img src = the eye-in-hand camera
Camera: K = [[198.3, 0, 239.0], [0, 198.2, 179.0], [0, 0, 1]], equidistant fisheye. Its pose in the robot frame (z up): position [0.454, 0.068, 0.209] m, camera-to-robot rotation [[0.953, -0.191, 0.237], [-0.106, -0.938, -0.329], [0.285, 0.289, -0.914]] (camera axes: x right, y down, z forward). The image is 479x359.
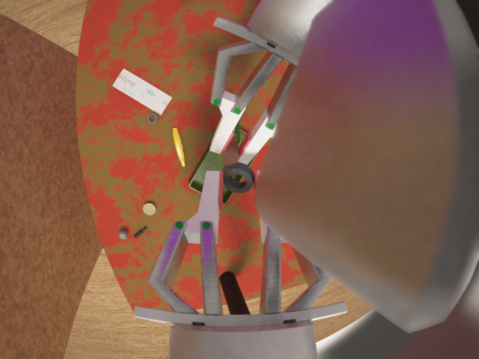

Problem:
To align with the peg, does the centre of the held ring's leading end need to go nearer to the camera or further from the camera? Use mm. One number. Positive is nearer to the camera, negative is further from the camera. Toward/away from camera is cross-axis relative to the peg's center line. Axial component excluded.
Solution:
0

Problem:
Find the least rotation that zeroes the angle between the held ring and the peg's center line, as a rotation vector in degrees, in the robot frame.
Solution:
[2, 12, 6]

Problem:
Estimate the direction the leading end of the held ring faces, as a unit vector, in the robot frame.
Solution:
[0.50, 0.29, -0.82]

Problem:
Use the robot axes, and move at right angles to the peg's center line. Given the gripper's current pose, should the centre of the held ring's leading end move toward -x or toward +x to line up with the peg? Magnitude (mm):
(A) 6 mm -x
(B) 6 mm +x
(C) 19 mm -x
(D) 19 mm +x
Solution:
A

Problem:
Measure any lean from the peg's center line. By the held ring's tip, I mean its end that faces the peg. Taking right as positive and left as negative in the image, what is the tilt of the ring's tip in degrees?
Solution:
13°

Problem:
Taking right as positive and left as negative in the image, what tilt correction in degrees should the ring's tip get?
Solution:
-13°

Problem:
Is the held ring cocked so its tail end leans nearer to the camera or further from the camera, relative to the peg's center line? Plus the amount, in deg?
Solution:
3° nearer
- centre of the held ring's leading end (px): (239, 175)
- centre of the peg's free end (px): (230, 170)
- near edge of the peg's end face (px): (230, 164)
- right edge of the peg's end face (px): (238, 170)
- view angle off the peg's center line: 38°
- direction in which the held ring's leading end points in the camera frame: [0.21, -0.60, 0.77]
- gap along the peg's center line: 5 mm
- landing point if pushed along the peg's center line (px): (239, 170)
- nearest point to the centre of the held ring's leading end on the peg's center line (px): (230, 175)
